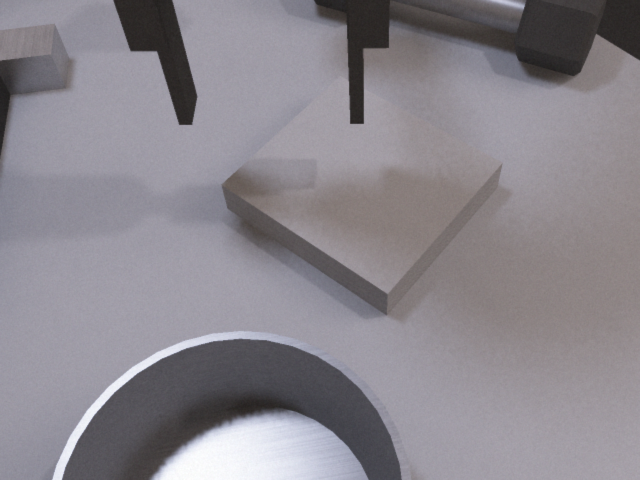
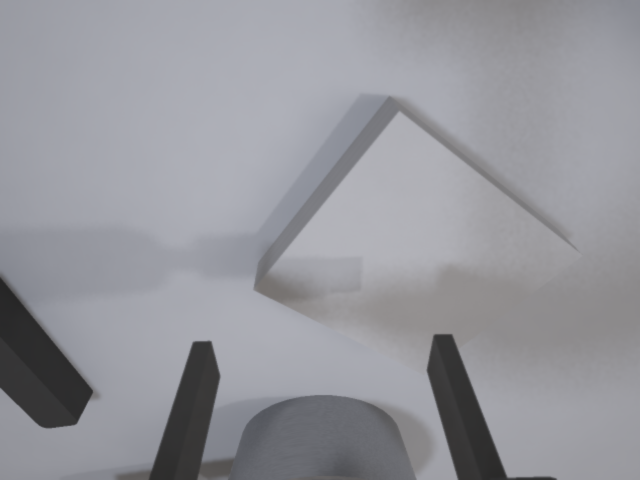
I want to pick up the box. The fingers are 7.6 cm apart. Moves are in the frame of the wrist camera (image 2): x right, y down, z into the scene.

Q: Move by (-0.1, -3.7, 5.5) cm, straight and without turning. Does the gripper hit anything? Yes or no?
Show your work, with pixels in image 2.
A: Path of the gripper's tip: (323, 353) to (319, 246)
Height above the table: 6.7 cm to 0.1 cm
After 4.6 cm, a finger hits the box at (413, 284).
Answer: Yes

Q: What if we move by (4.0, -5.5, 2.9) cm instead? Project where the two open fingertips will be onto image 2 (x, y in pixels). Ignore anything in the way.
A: (326, 209) and (502, 204)

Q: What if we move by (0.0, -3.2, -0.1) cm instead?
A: (215, 268) and (430, 262)

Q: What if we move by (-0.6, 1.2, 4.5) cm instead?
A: (229, 353) and (390, 349)

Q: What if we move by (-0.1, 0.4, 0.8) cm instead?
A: (221, 361) and (421, 355)

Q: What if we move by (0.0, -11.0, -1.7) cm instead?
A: (202, 24) and (444, 17)

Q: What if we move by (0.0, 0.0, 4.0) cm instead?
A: (240, 331) and (405, 326)

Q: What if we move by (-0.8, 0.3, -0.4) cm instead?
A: (190, 368) and (409, 361)
